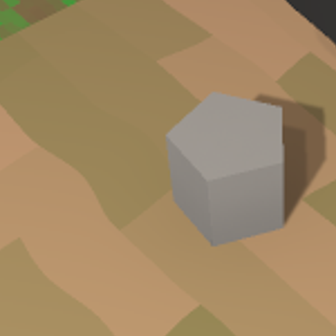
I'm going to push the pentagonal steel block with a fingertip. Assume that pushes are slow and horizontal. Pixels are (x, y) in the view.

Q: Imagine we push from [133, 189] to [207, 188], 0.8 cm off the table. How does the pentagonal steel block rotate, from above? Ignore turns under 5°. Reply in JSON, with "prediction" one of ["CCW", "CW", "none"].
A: {"prediction": "none"}
